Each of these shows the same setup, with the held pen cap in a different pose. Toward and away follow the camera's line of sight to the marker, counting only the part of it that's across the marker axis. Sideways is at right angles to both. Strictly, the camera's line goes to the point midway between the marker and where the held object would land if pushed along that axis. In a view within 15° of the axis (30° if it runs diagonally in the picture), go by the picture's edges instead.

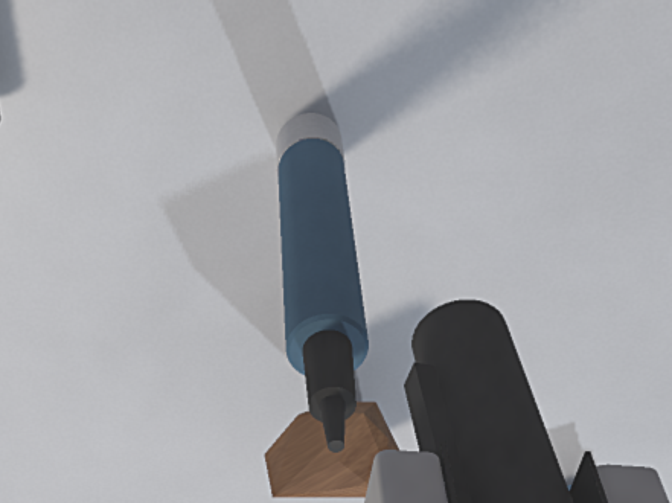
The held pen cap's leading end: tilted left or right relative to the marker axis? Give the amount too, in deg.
2° left

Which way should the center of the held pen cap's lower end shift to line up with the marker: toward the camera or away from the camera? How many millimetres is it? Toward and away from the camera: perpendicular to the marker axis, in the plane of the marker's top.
15.4 mm away

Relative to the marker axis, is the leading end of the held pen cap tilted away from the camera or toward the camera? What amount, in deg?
1° toward

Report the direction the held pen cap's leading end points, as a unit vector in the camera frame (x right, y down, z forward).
[0.03, -0.67, 0.74]

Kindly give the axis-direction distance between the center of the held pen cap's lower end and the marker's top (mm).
0.4

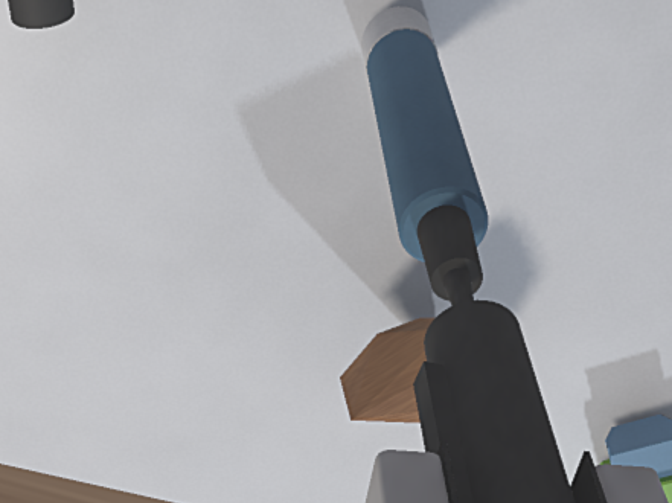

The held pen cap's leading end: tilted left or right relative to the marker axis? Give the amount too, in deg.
0°

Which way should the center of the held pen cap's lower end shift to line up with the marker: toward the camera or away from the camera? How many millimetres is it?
0.0 mm

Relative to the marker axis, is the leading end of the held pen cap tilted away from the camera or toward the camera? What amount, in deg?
0°

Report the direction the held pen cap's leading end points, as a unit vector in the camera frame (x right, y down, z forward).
[0.07, -0.67, 0.74]

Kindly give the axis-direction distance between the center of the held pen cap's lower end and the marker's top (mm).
4.3

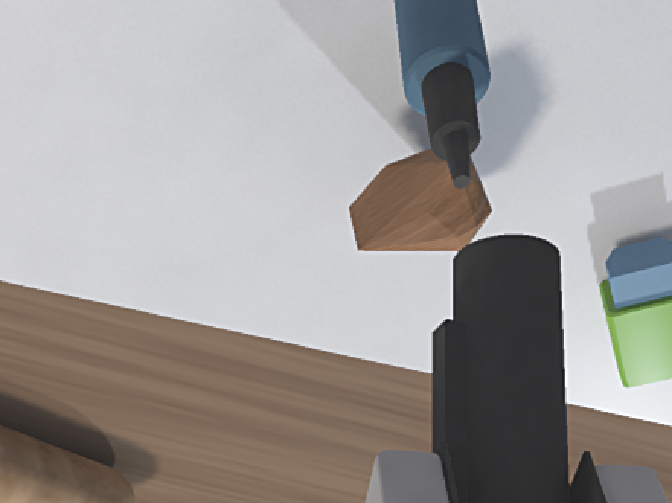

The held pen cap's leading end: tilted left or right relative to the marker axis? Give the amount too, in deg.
7° right

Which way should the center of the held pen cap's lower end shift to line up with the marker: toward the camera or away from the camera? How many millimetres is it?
10.8 mm away

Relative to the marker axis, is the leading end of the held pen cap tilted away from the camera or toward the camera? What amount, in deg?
18° toward

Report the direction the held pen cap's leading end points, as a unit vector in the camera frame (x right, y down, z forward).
[0.08, -0.95, 0.30]

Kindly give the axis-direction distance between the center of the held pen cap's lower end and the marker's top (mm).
27.5

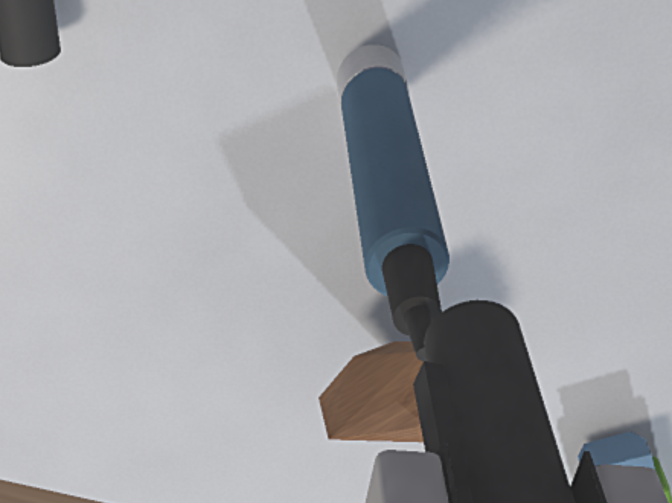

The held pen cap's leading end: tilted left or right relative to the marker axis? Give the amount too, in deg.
0°

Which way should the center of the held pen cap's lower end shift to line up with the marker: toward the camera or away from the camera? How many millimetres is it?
7.0 mm away

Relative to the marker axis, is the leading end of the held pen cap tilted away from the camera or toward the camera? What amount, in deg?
0°

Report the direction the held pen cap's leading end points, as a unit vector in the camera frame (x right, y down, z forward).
[0.07, -0.67, 0.74]

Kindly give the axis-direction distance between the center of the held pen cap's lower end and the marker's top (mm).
8.0

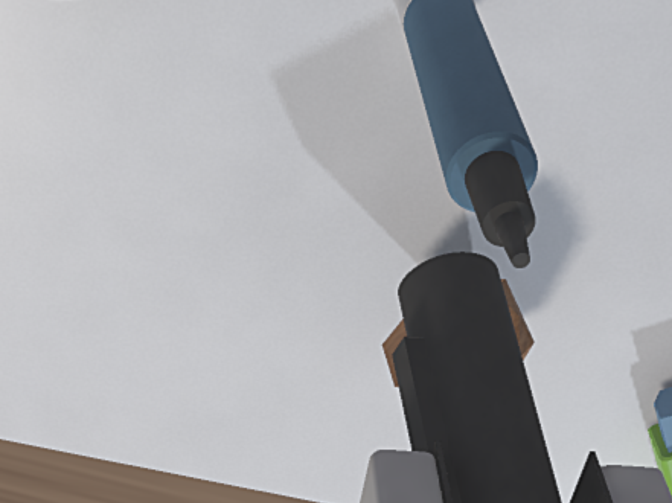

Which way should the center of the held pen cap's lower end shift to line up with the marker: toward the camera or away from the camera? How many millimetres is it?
6.5 mm away

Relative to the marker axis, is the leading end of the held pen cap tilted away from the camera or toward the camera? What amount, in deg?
21° toward

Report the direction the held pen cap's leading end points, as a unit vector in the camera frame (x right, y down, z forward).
[-0.07, -0.88, 0.48]

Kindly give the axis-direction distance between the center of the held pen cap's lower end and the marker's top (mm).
9.0

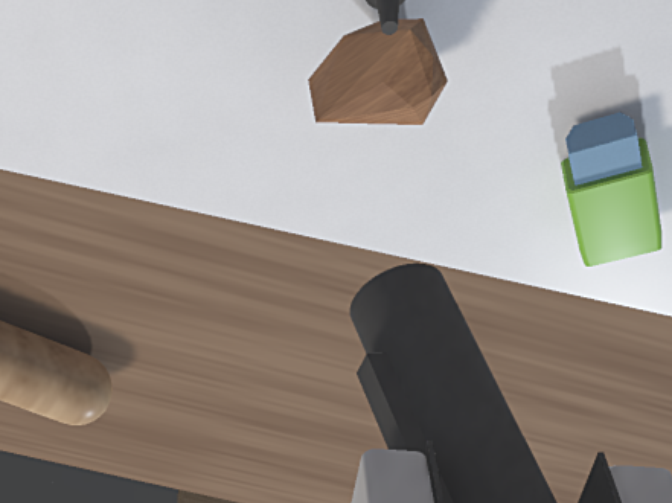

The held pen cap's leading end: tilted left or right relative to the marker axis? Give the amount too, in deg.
17° left

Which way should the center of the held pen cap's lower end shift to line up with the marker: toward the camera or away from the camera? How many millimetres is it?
1.9 mm toward

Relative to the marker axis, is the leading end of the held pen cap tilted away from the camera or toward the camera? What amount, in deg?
5° toward

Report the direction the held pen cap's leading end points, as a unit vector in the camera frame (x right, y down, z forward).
[-0.23, -0.82, 0.53]

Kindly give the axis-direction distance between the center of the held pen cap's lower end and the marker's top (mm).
48.6

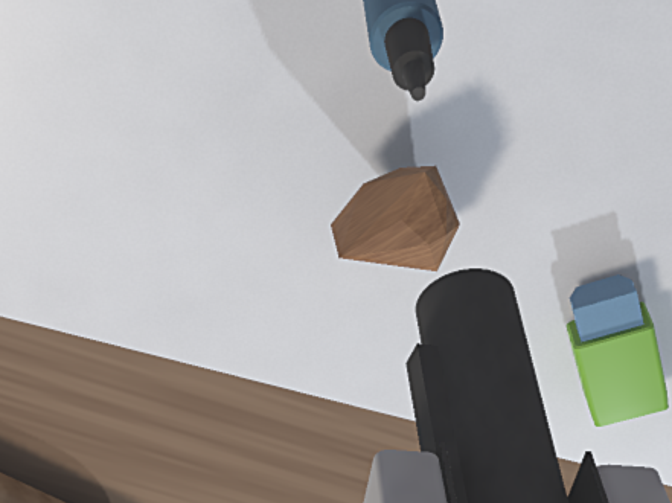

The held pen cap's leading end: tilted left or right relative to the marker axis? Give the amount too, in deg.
0°

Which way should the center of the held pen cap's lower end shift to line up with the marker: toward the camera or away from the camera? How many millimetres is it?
1.4 mm toward

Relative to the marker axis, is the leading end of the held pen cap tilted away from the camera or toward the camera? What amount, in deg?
13° toward

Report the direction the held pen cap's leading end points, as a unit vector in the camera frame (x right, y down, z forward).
[0.01, -0.81, 0.59]

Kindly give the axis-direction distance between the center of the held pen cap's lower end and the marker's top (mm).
57.0

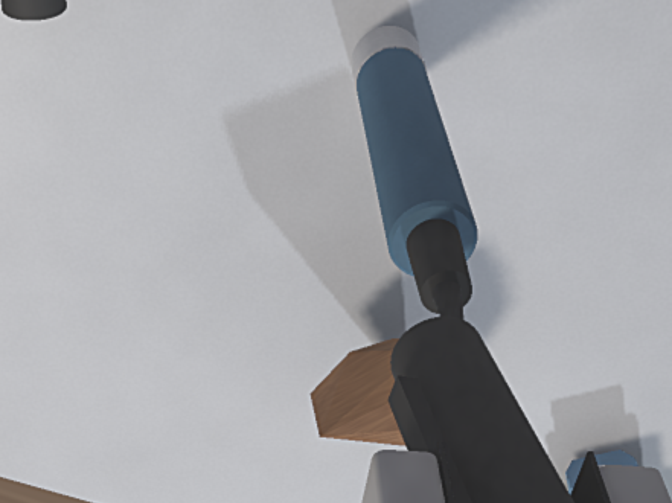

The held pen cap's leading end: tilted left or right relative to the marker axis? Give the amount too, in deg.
7° left

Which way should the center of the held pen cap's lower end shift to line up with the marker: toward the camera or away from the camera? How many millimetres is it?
1.4 mm toward

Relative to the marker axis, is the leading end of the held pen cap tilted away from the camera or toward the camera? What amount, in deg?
2° away

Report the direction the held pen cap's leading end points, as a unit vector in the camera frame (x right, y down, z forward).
[-0.04, -0.59, 0.81]

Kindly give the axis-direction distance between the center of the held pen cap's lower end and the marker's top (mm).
2.4
